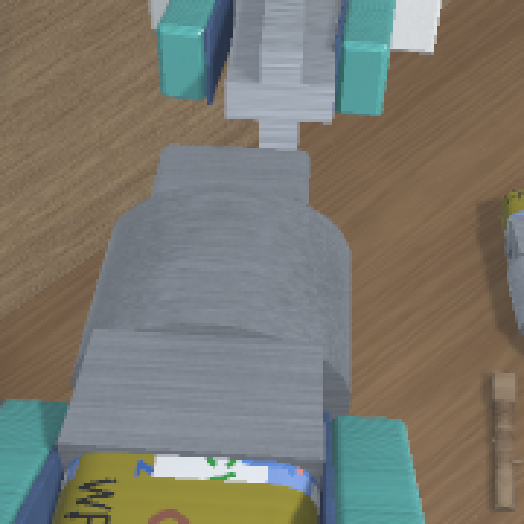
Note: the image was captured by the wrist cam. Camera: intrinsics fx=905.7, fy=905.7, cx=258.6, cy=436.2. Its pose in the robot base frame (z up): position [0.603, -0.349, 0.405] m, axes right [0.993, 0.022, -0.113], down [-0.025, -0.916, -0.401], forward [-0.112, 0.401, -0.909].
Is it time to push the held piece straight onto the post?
Not yet. Move the held piece 6.5 mm right and 3.5 mm towards the camera. Then guide it straight on.
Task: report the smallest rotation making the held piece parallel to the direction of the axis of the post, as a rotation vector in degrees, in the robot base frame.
[0, 0, 1]
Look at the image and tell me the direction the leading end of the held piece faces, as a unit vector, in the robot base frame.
[0.01, 0.96, -0.28]
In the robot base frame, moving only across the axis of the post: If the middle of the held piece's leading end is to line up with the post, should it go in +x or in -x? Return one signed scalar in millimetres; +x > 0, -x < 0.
7.1
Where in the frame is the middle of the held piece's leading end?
(236, 209)
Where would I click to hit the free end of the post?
(279, 102)
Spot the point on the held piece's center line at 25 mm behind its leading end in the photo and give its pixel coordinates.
(224, 298)
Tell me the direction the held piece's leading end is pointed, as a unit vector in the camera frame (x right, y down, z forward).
[0.07, -0.76, 0.64]
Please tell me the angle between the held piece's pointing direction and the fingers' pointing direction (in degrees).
22
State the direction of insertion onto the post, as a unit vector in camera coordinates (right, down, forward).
[0.05, -0.77, 0.64]
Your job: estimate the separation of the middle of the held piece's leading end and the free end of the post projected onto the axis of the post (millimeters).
32.3
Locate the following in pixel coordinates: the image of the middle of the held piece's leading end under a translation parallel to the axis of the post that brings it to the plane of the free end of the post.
(247, 115)
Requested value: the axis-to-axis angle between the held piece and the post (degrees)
1
